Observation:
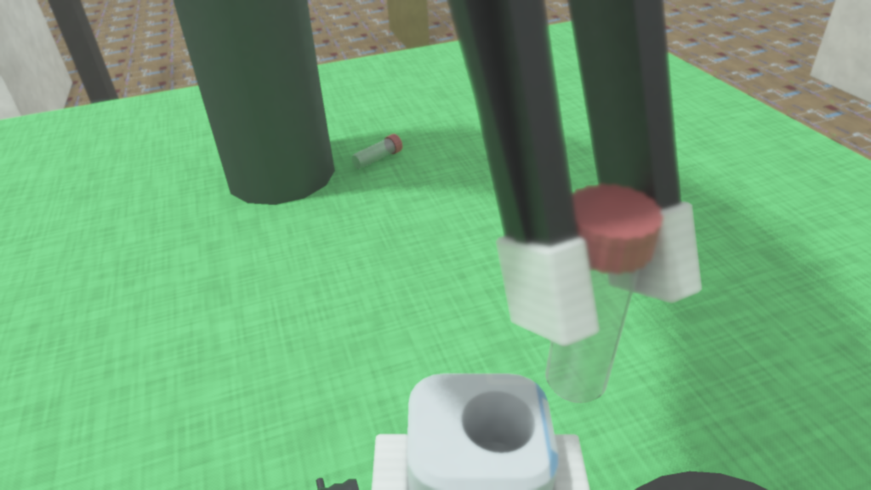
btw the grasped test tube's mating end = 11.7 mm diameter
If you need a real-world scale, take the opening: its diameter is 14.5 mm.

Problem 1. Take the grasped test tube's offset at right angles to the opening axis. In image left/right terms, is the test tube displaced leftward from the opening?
No
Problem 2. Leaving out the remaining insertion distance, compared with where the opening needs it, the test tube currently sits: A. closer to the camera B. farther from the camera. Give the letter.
B
